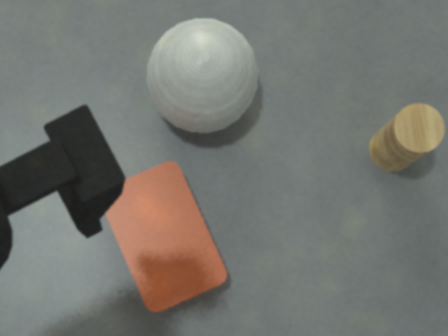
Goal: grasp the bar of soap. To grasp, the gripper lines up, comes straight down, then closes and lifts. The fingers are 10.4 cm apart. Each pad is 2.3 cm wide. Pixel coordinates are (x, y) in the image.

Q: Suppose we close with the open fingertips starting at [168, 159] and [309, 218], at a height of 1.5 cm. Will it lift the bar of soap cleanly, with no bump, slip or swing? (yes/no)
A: no
